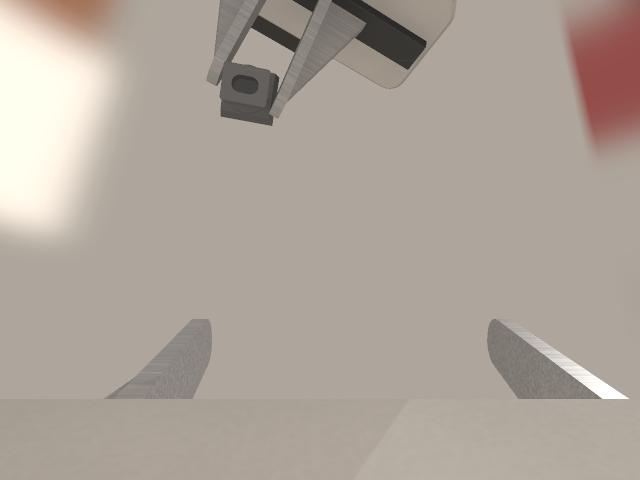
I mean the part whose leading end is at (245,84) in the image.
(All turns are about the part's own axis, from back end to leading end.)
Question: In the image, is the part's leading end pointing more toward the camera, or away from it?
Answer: Toward

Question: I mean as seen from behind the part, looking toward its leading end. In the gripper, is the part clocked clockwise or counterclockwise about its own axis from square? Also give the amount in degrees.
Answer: Clockwise, 17 deg

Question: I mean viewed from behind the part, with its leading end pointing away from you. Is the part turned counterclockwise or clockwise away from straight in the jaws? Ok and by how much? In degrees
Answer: Clockwise, 17 deg

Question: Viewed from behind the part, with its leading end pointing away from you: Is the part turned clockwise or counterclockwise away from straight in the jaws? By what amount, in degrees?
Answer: Clockwise, 17 deg
